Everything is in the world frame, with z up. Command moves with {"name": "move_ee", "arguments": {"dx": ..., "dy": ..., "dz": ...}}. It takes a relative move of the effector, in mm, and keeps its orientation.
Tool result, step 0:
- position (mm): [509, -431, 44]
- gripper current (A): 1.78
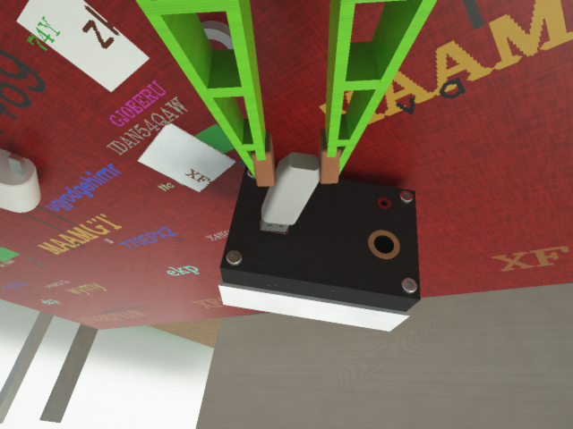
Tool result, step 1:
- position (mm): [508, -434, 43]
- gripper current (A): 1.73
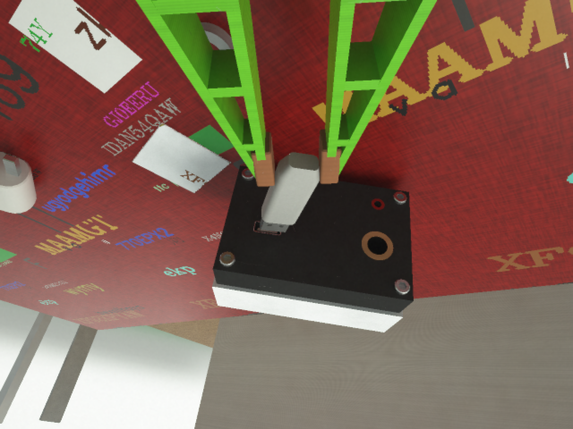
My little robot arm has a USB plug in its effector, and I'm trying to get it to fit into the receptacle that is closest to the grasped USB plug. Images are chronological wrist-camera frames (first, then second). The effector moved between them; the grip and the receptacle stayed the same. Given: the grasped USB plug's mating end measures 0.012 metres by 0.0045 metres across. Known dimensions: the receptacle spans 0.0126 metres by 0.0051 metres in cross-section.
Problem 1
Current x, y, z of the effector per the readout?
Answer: [508, -434, 43]
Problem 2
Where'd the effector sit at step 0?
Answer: [509, -431, 44]
